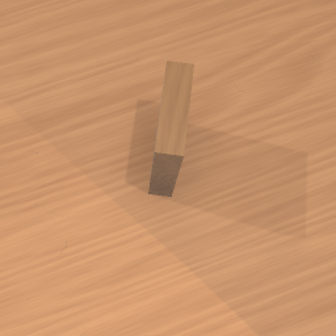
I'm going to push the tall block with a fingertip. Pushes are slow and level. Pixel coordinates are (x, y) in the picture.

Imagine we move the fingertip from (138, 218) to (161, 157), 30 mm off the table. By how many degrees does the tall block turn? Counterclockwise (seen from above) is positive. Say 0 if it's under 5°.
0
